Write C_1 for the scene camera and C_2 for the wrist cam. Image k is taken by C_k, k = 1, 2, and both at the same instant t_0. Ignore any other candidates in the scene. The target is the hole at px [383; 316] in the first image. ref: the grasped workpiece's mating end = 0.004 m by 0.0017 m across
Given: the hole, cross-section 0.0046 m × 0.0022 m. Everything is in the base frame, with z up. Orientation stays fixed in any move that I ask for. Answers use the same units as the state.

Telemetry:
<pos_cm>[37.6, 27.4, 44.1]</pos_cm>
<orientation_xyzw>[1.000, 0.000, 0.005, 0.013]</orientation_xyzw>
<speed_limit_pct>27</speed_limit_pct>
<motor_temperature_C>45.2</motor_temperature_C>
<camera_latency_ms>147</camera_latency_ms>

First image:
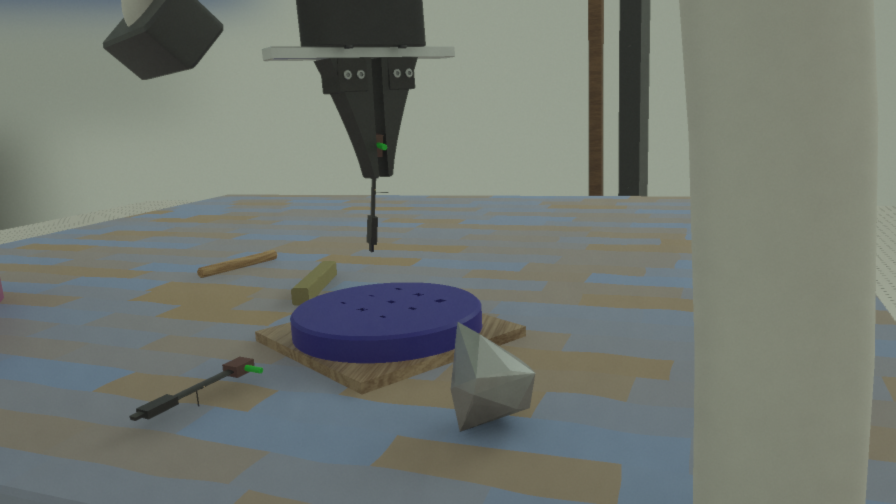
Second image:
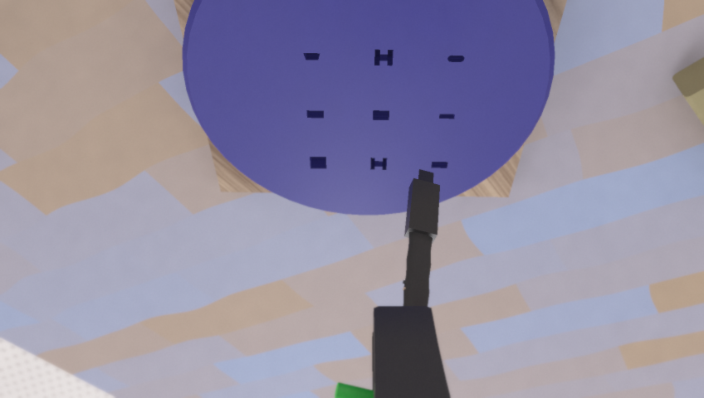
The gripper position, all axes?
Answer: [37.6, 27.4, 44.1]
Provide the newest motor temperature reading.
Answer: 45.2 C
